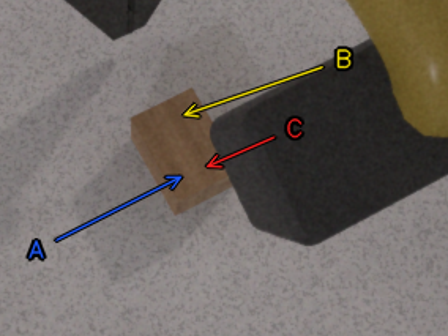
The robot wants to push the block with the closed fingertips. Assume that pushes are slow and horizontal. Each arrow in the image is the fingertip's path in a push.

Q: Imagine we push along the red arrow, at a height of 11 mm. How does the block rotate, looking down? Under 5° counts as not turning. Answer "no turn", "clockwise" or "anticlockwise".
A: clockwise

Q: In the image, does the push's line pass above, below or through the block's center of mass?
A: Below it

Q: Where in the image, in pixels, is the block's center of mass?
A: (183, 153)

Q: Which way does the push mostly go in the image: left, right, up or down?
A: left
